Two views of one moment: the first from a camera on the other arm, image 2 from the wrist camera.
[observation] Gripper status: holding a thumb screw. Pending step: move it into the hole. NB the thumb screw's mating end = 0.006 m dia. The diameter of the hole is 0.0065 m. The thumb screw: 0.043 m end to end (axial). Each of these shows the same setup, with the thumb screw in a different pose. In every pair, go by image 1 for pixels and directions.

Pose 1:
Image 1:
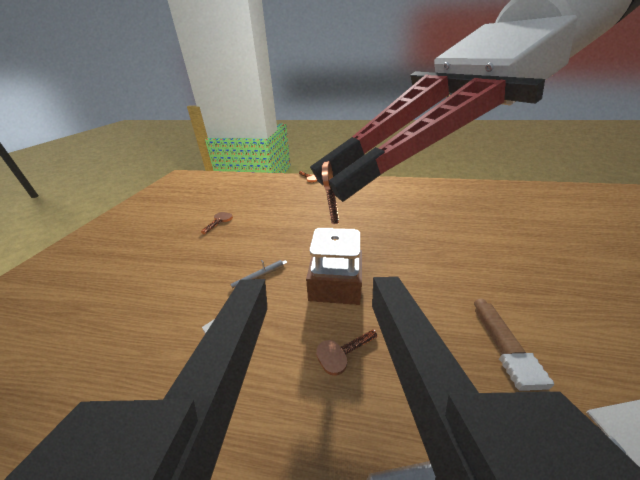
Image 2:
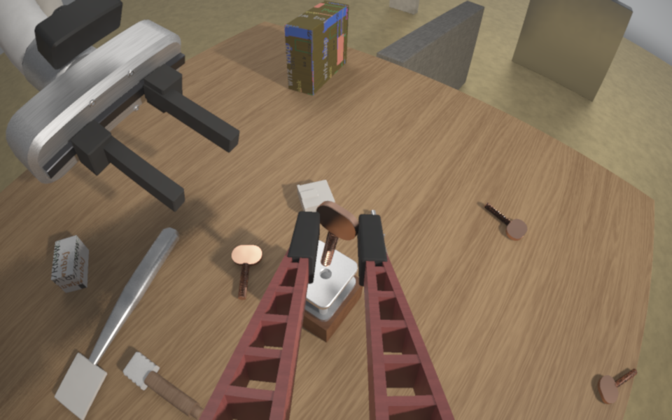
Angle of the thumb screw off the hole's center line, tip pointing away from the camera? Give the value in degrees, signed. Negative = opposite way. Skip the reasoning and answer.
-6
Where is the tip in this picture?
(335, 222)
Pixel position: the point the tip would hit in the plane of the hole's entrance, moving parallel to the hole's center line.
(335, 238)

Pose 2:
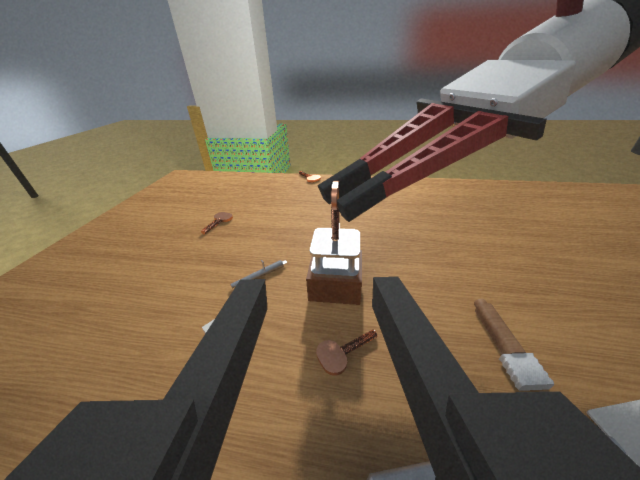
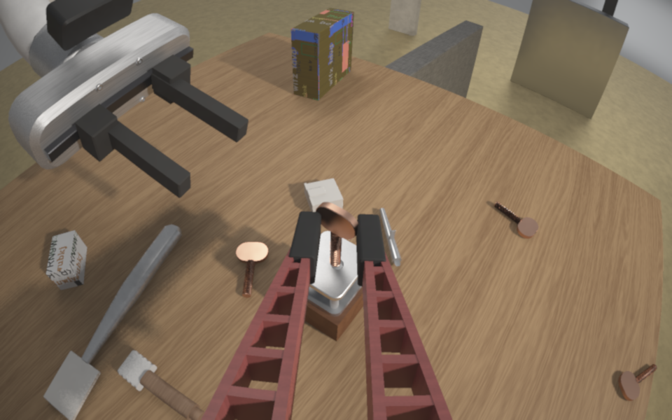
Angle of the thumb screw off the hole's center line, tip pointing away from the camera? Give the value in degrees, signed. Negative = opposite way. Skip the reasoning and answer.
0
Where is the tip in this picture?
(335, 238)
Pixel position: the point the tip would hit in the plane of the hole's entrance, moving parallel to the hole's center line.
(335, 238)

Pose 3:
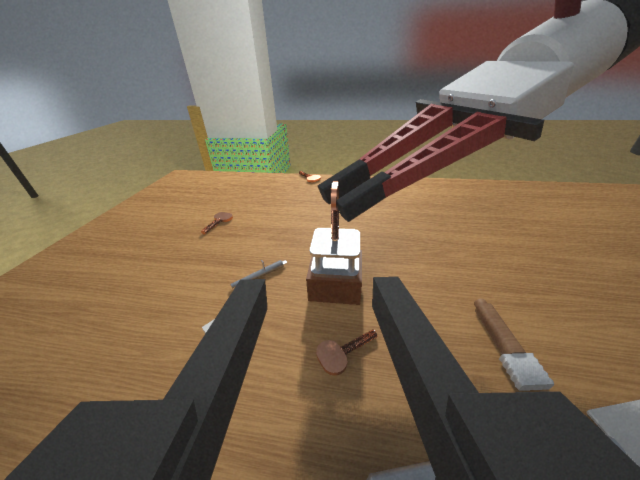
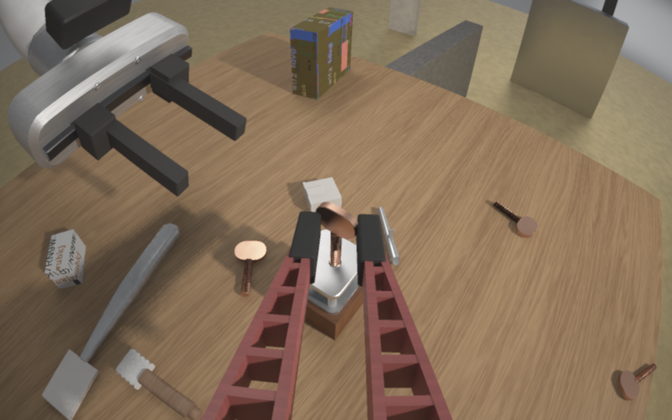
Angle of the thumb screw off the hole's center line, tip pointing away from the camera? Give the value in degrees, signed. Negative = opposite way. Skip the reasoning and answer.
0
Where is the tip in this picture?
(335, 237)
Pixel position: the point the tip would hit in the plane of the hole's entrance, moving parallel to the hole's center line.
(335, 238)

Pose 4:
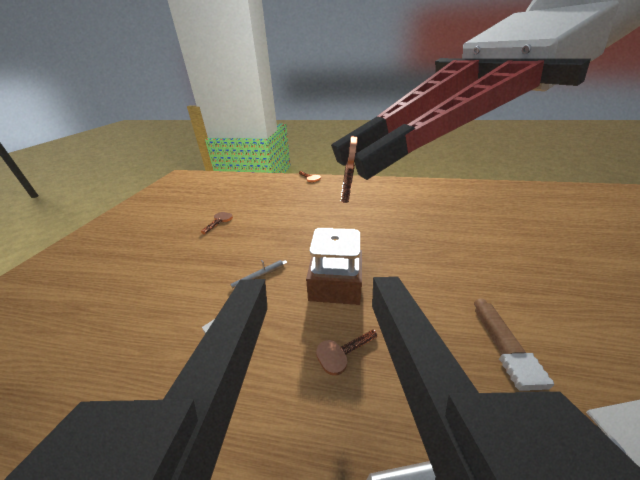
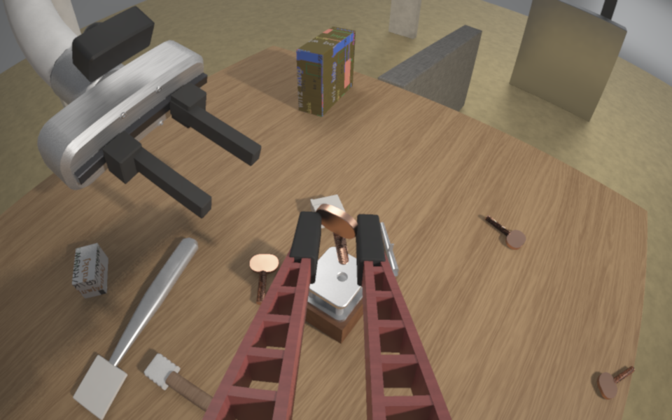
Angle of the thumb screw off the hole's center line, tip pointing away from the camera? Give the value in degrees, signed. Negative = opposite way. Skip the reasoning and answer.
5
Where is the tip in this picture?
(344, 201)
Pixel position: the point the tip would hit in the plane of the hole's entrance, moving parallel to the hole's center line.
(343, 235)

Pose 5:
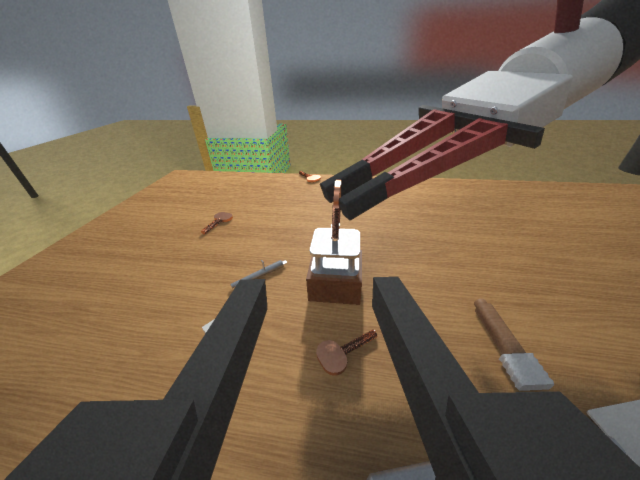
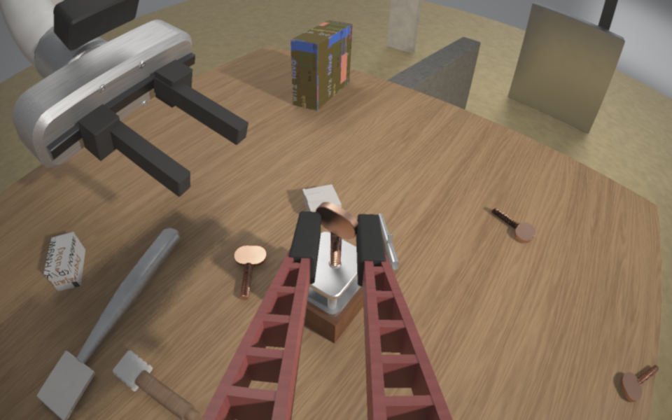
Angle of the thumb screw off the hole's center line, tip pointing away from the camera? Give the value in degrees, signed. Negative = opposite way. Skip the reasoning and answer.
-1
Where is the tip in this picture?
(335, 236)
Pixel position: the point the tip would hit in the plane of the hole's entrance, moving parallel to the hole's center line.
(335, 238)
